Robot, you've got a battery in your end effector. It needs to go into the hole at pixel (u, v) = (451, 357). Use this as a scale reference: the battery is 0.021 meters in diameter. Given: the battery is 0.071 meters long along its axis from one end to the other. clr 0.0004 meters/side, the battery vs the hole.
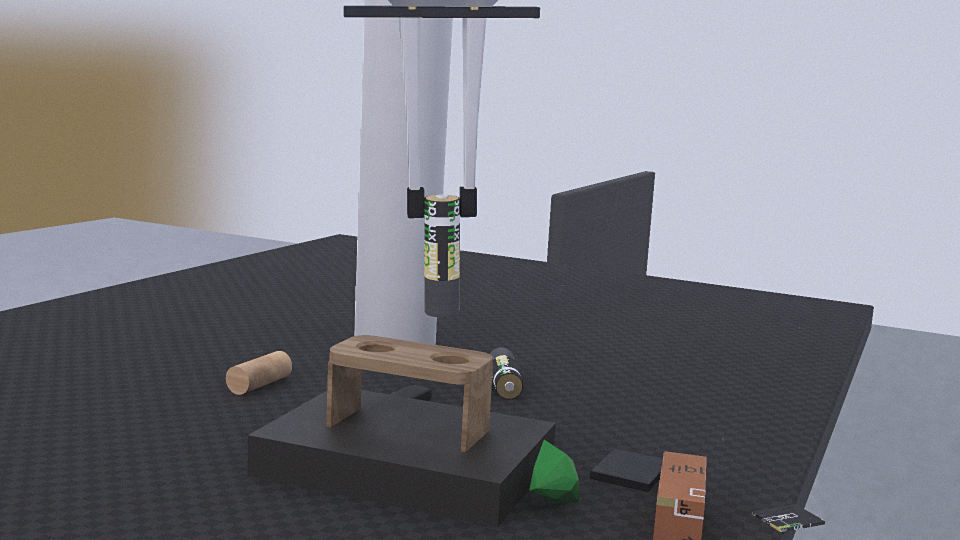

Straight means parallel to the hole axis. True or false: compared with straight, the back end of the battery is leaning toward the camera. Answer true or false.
true

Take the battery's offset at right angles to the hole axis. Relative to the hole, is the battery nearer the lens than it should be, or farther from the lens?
Farther

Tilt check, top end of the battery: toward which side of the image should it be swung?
Right

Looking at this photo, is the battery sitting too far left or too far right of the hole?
It's sitting too far left.
